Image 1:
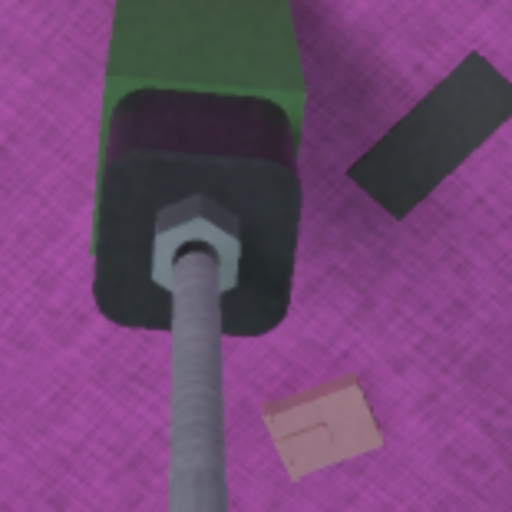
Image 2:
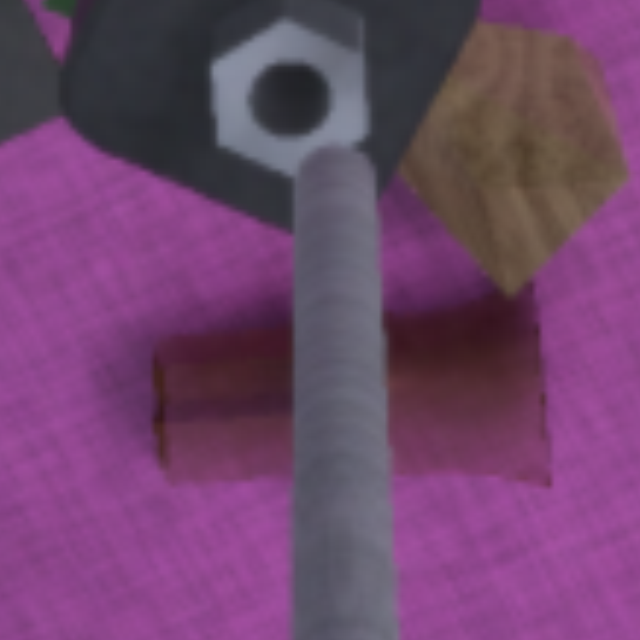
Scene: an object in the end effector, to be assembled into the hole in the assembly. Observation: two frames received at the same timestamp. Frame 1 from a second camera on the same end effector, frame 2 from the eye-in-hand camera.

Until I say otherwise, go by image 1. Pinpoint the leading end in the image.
(196, 273)
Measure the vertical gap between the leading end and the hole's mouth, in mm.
12.0 mm
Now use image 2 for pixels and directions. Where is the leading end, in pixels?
(334, 181)
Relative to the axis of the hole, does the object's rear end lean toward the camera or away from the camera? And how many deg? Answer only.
0°
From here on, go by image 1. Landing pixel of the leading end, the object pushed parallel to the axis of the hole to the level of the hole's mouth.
(196, 236)
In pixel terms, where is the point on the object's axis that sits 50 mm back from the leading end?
(197, 474)
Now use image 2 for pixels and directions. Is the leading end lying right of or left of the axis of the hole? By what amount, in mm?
right, 4.0 mm
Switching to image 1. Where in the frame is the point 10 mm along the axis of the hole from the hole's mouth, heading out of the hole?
(196, 292)
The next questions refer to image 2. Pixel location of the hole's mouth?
(289, 99)
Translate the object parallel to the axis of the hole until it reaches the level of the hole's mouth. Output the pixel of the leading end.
(335, 115)
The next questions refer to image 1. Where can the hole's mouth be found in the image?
(196, 260)
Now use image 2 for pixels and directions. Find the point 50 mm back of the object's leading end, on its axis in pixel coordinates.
(342, 547)
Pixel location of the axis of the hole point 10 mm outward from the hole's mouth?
(287, 153)
